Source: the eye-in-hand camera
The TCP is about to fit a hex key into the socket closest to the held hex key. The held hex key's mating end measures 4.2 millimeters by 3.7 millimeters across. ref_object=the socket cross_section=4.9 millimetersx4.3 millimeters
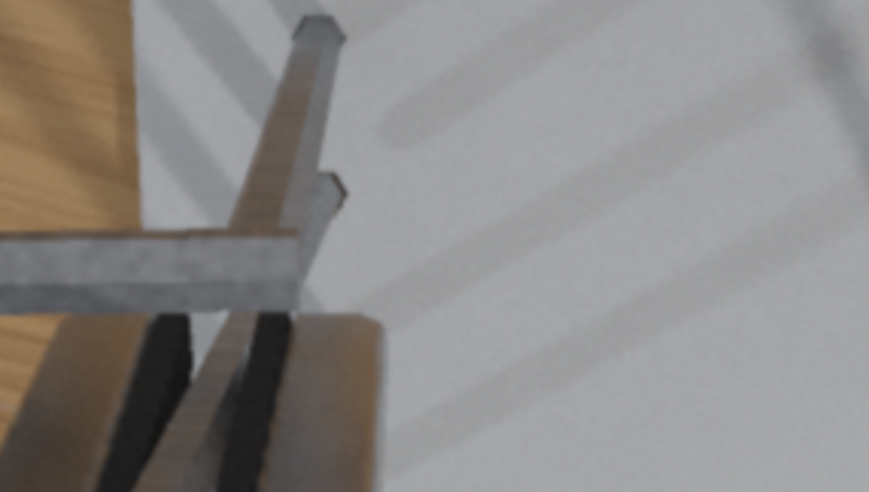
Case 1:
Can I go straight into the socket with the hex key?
Not yet. Swing the hex key's back end 4° to the right, pivoting on its tip. Shift the hex key 1.6 mm toward the bottom of the picture. Then guide it straight in.

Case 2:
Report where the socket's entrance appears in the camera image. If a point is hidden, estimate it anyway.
(322, 194)

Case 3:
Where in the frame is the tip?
(318, 194)

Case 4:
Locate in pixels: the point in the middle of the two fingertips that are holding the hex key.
(227, 336)

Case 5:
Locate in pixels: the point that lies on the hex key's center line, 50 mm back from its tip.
(228, 378)

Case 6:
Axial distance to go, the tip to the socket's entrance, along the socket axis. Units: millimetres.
Unclear when looking along the axis: probably 4 to 22 mm. A side view would settle it.

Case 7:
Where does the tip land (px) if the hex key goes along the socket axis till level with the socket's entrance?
(321, 177)
